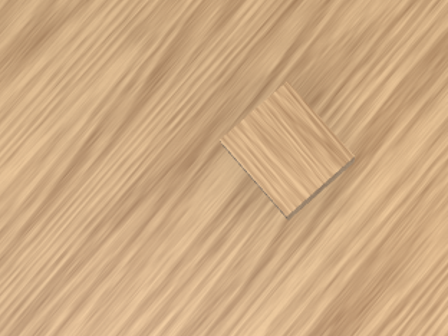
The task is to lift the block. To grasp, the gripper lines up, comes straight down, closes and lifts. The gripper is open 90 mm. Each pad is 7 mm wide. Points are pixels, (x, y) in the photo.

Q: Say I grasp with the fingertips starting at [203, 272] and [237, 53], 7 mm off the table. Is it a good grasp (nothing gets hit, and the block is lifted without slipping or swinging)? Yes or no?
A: No
